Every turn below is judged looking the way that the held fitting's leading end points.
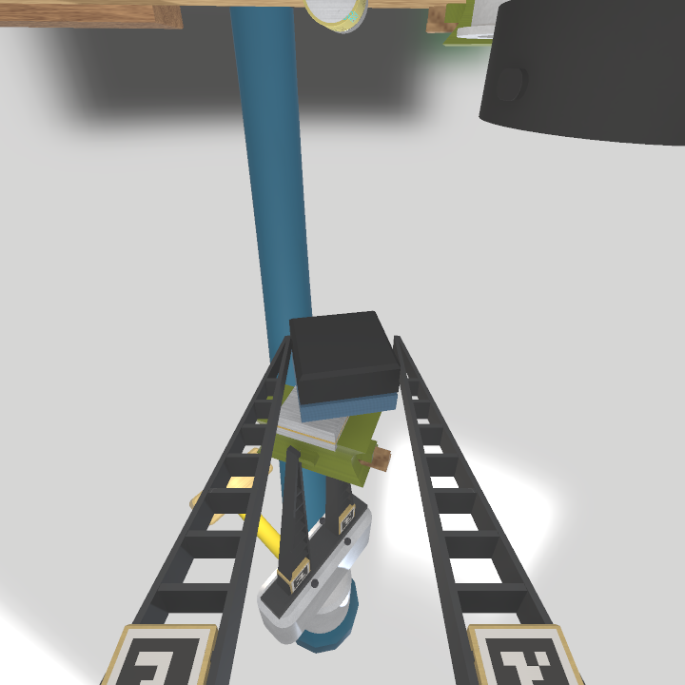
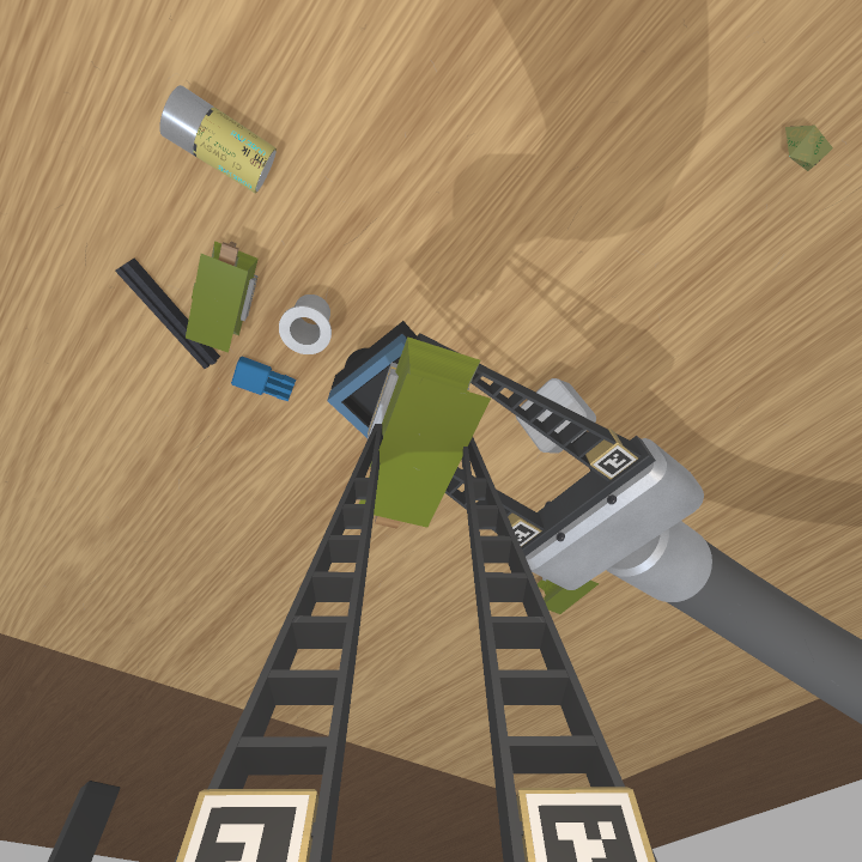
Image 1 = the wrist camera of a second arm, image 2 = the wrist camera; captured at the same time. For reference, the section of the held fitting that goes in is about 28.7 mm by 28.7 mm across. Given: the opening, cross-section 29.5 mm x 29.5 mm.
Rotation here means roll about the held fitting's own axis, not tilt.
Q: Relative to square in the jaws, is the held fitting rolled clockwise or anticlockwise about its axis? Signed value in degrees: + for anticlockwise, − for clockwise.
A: -19
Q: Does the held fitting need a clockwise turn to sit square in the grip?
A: No
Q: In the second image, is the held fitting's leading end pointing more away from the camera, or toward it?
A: Away
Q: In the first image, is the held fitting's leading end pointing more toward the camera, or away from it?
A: Toward
